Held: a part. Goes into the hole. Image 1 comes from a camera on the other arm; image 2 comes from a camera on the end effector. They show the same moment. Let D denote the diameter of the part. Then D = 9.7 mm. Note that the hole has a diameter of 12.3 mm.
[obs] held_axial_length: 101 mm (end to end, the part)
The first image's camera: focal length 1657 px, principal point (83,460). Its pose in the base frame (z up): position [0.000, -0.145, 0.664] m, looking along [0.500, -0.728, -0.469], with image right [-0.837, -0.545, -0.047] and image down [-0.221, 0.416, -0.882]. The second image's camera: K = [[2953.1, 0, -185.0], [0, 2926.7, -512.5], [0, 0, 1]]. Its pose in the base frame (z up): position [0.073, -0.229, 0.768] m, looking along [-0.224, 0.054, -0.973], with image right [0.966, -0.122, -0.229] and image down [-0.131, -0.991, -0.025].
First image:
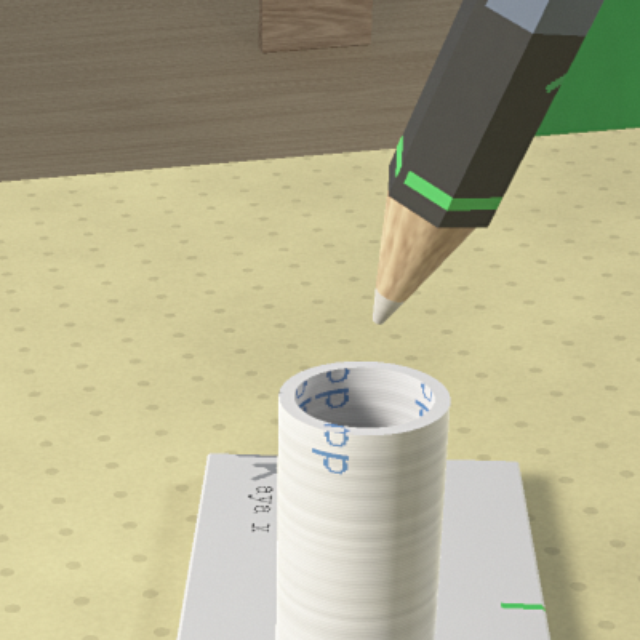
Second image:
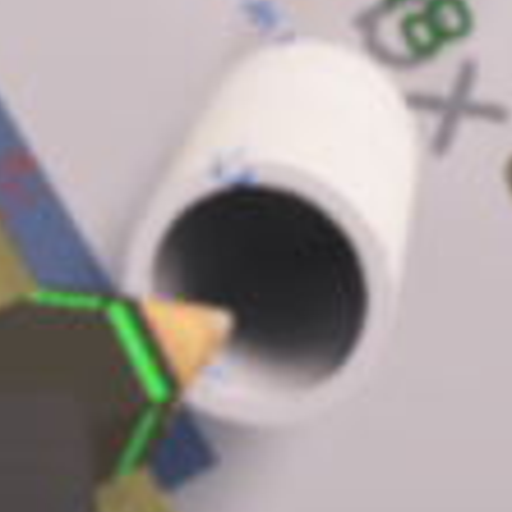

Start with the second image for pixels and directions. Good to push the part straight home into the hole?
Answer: No. Swing the part's tail end 23° right, pivoting on its leading end. Shift the part 1.2 mm right. Then slide it straight in.
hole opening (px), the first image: (363,396)
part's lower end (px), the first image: (377,320)
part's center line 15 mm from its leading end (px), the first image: (446,177)
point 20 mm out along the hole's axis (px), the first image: (371,179)
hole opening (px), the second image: (258,291)
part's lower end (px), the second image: (223,321)
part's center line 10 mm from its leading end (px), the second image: (130,361)
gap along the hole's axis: 7.6 mm
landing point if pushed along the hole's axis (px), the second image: (236,287)
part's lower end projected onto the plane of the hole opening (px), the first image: (374,400)
